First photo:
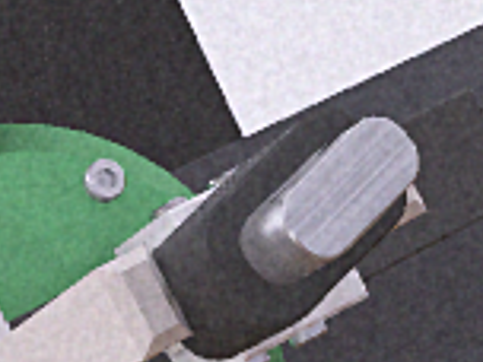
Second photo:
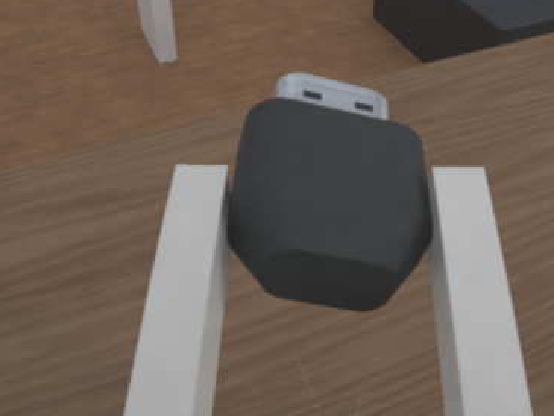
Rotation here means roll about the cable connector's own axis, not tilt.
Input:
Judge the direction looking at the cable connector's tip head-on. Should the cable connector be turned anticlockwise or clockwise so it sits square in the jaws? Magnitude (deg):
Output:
Clockwise, 16°
